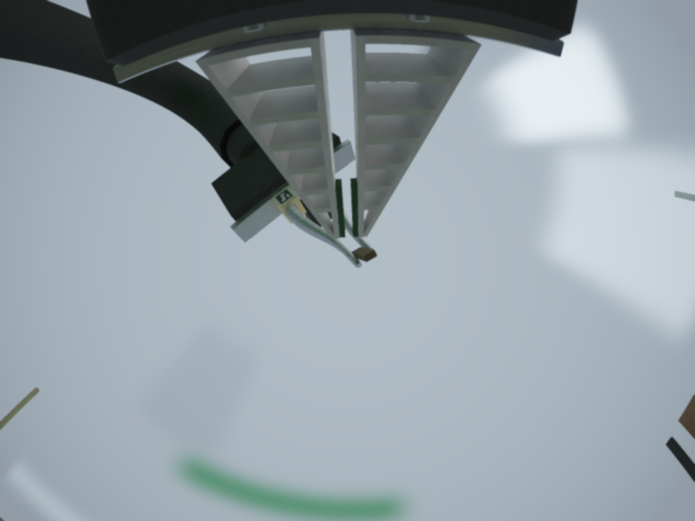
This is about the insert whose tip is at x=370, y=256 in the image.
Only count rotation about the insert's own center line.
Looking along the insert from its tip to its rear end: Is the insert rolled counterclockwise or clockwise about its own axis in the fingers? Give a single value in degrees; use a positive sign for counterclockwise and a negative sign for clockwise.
-10
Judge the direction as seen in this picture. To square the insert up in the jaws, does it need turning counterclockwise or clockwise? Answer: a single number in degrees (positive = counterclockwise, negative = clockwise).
10
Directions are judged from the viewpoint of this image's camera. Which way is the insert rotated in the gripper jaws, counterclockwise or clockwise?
clockwise
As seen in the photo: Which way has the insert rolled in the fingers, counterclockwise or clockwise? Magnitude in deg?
clockwise, 10°
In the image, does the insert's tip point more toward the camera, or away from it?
toward
